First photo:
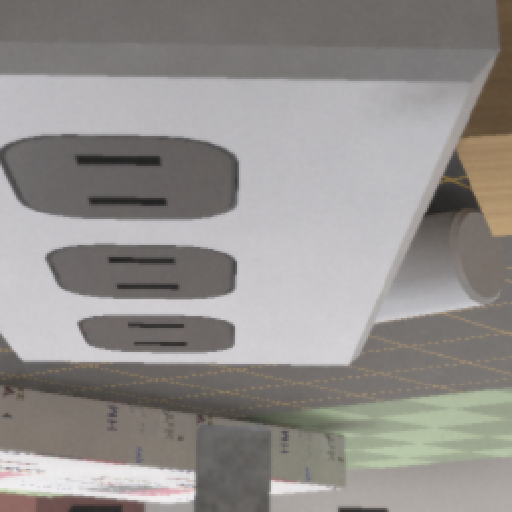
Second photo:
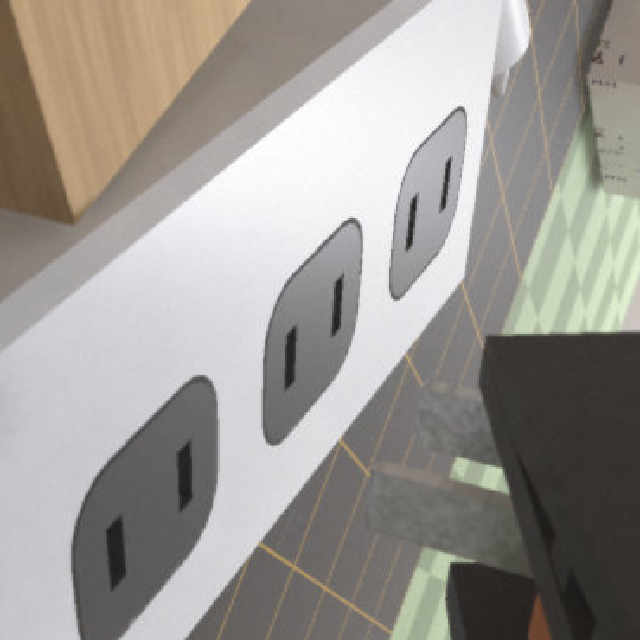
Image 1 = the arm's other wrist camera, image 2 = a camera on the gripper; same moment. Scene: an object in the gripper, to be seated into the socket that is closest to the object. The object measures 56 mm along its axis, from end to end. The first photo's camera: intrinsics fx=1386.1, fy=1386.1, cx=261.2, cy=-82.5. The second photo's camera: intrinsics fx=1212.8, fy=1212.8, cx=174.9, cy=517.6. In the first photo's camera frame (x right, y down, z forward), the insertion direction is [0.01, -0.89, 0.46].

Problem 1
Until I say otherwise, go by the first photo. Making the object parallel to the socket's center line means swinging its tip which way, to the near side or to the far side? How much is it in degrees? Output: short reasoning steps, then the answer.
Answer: If it were straight, the object would be seen about 83° from end-on
It's seen about 86° from end-on
Its tail end leans 86 - 83 = 3° to the far side, so its tip points to the near side
So: far side, 3°

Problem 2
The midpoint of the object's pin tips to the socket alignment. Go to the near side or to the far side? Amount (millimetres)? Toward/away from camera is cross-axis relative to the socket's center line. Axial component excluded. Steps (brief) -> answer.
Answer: The first photo: tip at (233, 431), socket at (123, 181)
The second photo: tip at (395, 451), socket at (151, 513)
Let g be the gap along the axis, d the offset away from the first photo's camera, and s the offset to the right in the first photo
s ≈ 10.8 mm
In the first photo it looks 21.5 mm out along the axis: 0.96 g + 0.28 d - 0.01 s = 21.5
In the second photo it looks -11.7 mm across the axis (down is positive): -0.67 d - 0.74 s = -11.7
Solving: g = 20.9 mm, d = 5.5 mm
So: near side, 5.5 mm
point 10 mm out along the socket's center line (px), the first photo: (117, 291)
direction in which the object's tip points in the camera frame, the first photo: [0.02, -0.91, 0.41]
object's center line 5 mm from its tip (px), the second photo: (452, 466)
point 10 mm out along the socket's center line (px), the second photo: (247, 546)
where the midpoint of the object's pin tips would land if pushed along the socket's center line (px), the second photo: (180, 387)
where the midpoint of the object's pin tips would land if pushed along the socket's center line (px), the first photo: (237, 201)

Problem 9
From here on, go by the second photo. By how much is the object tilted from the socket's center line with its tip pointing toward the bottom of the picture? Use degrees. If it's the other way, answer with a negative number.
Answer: 2

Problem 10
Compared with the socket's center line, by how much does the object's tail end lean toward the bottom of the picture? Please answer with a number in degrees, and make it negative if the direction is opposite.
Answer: -2
